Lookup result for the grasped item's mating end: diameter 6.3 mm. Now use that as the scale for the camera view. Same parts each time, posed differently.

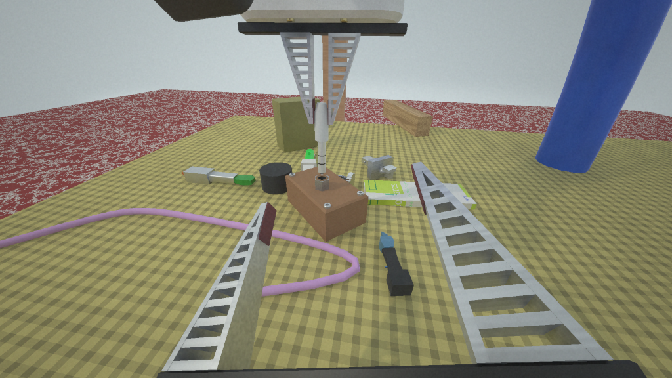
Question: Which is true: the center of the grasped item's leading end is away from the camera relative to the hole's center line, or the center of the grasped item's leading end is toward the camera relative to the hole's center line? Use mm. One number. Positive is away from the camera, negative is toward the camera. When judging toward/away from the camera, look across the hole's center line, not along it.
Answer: 0

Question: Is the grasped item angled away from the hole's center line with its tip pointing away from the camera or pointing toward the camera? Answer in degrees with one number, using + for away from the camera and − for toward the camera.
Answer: -5

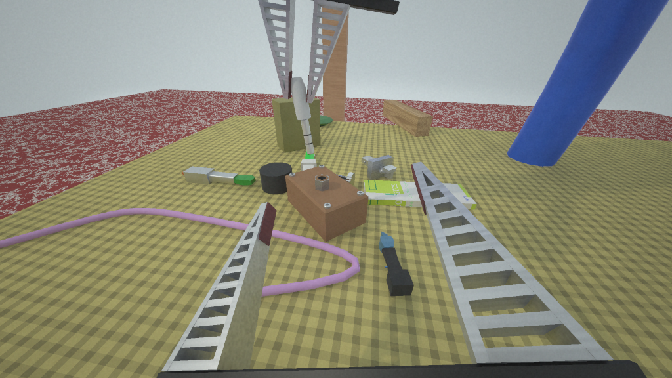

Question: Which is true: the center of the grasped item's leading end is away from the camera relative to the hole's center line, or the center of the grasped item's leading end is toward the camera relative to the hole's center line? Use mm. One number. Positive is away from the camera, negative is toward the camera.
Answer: 1

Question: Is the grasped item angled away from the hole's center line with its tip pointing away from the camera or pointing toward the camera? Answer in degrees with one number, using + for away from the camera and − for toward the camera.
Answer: -3

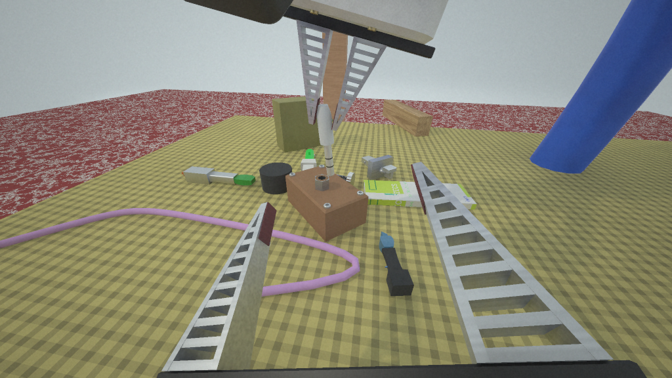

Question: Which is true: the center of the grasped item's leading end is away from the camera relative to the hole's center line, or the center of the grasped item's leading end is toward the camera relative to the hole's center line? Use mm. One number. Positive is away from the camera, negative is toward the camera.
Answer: -6

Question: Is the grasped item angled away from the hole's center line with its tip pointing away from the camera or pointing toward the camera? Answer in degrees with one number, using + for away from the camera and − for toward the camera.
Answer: 1

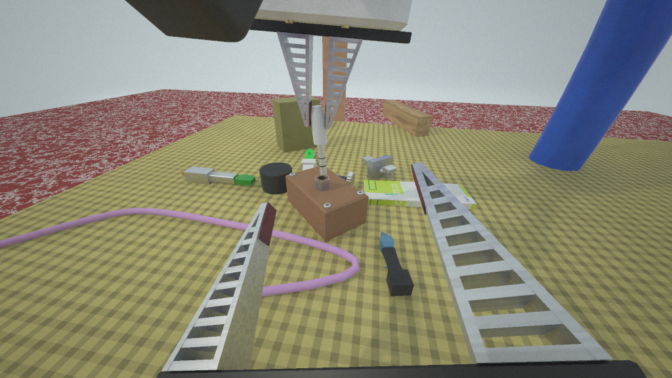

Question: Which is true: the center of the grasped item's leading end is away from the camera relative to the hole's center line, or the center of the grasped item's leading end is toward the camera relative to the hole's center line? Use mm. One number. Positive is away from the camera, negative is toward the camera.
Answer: 0

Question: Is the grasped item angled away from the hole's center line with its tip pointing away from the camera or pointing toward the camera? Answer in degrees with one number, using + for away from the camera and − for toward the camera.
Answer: -1

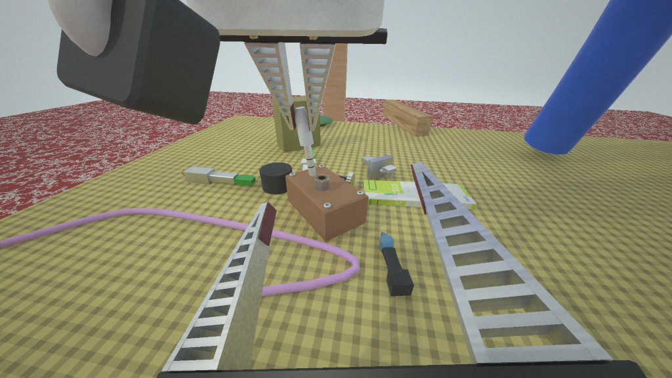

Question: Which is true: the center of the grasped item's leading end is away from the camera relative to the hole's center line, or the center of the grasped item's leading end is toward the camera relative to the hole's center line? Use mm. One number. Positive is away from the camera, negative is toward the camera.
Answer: 1

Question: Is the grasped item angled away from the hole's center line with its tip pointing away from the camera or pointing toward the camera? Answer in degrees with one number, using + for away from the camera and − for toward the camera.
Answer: -1

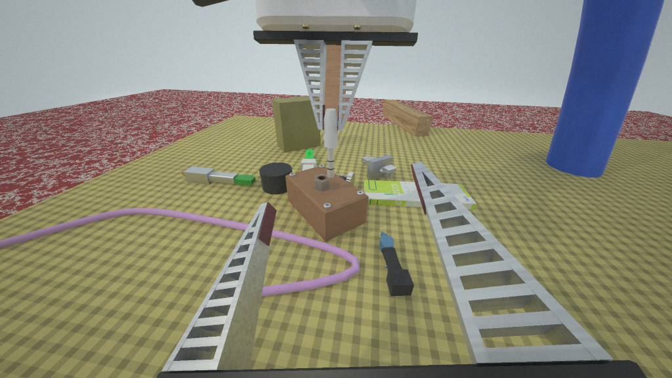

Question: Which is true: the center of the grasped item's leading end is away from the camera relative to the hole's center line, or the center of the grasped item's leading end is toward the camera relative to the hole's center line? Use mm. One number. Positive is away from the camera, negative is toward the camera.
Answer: -1

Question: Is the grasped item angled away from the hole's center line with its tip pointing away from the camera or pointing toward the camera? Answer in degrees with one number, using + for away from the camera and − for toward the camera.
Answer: 0

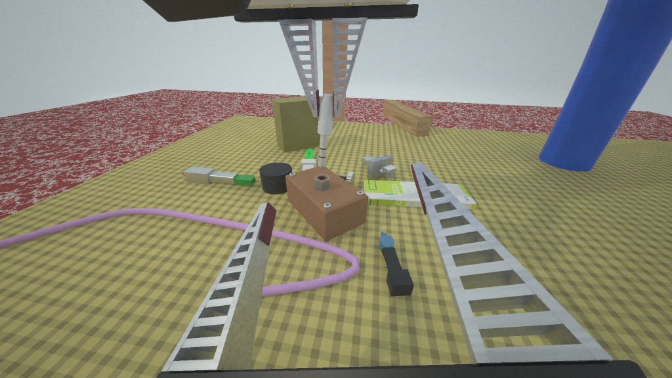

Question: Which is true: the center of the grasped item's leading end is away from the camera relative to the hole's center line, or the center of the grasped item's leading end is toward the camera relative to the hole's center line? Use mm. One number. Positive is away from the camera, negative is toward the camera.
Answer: 0

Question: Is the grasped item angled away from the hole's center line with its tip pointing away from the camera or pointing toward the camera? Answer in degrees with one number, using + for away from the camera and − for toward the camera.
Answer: 1

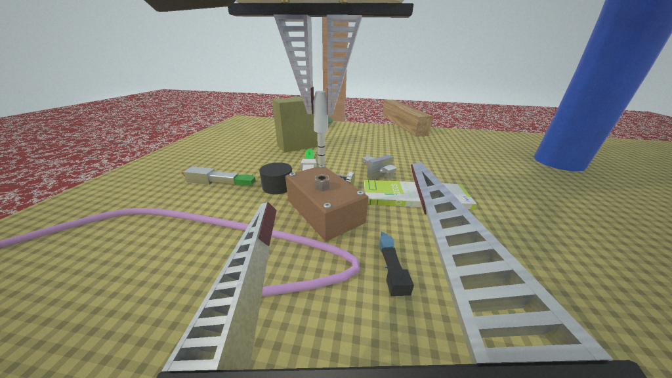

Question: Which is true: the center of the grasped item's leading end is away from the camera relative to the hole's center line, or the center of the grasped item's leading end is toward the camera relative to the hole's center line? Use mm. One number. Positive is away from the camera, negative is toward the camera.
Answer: 0

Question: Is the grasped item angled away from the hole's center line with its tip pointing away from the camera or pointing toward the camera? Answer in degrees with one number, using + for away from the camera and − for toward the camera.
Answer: 0
